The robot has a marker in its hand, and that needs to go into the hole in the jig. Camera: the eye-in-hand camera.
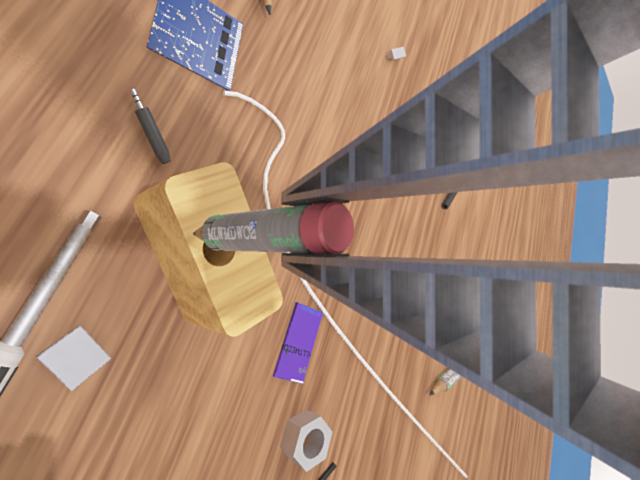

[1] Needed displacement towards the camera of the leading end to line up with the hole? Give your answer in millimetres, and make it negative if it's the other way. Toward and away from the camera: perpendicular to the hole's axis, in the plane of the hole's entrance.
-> -15

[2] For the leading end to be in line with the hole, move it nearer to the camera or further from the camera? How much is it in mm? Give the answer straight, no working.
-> Further, 15 mm

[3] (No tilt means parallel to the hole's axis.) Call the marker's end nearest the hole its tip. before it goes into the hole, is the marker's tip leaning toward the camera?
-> yes

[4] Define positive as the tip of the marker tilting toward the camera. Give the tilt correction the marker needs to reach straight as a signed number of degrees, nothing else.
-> -3.5
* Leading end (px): (194, 233)
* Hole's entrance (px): (219, 249)
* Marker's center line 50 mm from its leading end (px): (243, 231)
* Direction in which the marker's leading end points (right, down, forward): [-0.70, 0.01, 0.71]
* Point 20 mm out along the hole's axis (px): (235, 247)
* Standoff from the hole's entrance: 1 mm
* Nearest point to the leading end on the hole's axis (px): (220, 248)
